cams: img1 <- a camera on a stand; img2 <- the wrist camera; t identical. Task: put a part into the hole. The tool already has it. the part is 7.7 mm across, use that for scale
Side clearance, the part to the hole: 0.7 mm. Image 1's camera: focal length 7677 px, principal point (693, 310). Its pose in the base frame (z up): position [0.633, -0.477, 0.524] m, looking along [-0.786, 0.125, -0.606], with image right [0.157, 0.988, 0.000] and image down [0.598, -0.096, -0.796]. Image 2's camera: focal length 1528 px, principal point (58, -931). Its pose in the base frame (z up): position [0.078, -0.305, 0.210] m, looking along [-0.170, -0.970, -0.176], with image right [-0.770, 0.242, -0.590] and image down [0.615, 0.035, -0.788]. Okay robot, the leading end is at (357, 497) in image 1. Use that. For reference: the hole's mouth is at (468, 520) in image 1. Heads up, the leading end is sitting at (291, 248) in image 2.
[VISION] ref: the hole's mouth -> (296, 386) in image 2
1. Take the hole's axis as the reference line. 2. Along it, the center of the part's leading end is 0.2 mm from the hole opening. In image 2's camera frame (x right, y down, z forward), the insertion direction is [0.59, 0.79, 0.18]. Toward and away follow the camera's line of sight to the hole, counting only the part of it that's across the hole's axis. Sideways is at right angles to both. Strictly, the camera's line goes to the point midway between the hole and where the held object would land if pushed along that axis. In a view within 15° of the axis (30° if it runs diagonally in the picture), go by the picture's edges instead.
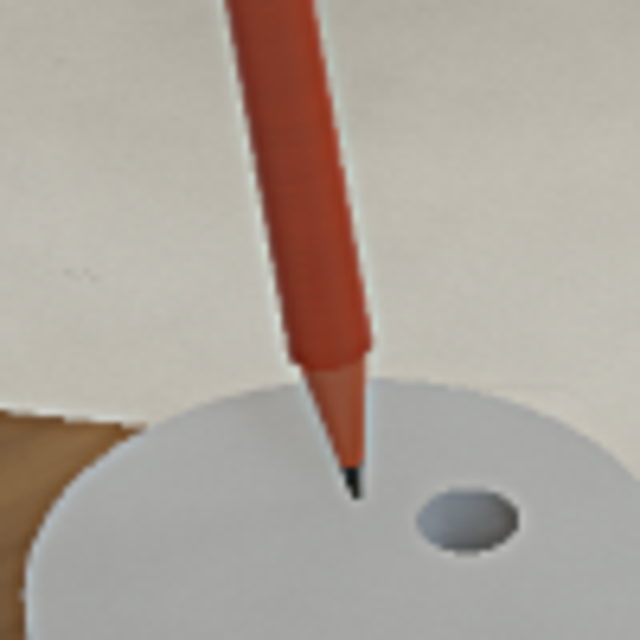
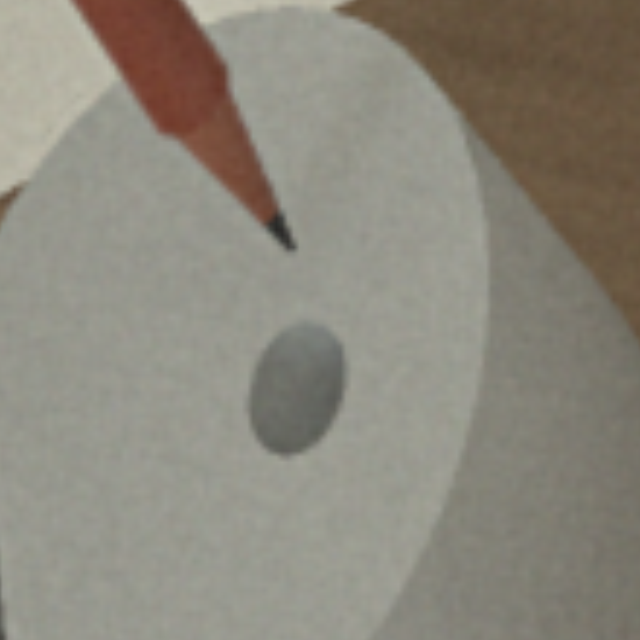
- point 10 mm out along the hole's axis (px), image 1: (466, 431)
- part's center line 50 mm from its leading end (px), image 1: (272, 16)
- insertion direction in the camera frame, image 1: [0.00, 0.80, 0.61]
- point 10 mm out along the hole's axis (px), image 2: (224, 304)
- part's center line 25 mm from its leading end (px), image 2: (134, 10)
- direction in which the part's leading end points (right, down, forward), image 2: [0.54, 0.84, 0.05]
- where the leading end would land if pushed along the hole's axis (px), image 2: (293, 249)
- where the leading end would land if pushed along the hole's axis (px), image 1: (357, 499)

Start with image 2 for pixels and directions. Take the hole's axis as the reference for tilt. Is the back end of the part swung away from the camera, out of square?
Yes

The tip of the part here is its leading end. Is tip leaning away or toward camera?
toward

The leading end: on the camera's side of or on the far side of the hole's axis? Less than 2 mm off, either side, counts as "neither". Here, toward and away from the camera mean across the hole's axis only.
far side

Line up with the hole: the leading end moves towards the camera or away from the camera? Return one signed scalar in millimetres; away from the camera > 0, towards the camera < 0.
-8

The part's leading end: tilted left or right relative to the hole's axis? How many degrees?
left, 7 degrees

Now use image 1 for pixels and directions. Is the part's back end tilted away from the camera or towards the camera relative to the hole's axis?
away

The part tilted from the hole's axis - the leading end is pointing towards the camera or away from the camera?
towards
